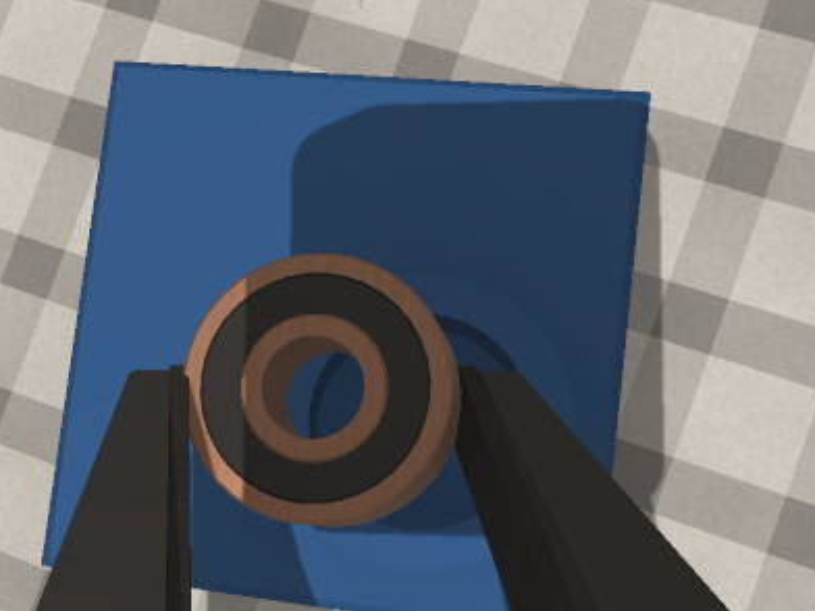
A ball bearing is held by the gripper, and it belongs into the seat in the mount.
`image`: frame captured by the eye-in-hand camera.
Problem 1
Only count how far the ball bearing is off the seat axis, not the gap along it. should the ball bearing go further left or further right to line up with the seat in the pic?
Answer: further right

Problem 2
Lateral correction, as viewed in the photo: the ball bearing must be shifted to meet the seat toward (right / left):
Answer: Right

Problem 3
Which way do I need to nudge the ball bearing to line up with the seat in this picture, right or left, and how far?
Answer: Right, 7.4 mm

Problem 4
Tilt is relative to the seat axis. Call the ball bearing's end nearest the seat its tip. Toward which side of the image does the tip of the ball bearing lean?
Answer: Right

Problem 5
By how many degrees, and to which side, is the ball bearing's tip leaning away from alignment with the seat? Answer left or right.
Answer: 6 degrees, right
